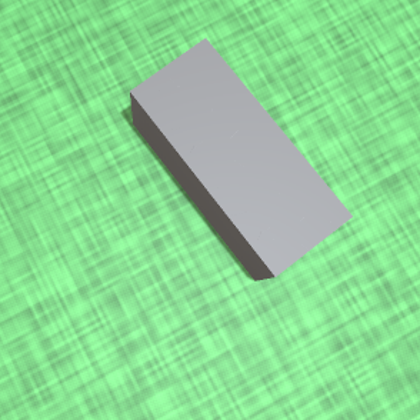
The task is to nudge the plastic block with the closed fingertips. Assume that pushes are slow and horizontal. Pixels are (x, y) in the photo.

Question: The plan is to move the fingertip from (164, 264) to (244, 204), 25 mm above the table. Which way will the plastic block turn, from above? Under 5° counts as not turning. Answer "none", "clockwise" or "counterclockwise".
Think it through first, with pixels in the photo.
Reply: In the photo, it goes mostly right.
The center of mass is at (231, 165).
The push's line passes below the center of mass.
Pushing right, below the center of mass, turns it counterclockwise.
Answer: counterclockwise
